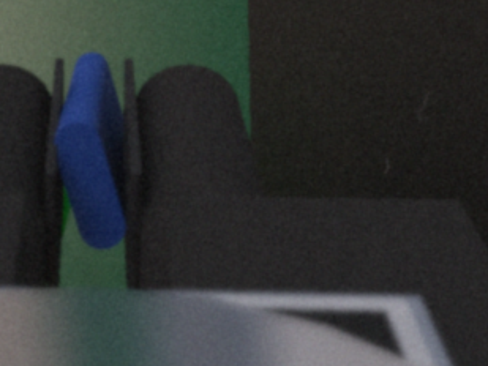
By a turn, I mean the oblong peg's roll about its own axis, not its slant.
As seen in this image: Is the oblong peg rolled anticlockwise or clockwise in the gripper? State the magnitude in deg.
Anticlockwise, 16 deg

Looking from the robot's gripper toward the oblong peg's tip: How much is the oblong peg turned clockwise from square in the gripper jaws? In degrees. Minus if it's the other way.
-16

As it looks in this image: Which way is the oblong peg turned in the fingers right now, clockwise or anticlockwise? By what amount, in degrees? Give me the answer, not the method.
Anticlockwise, 16 deg
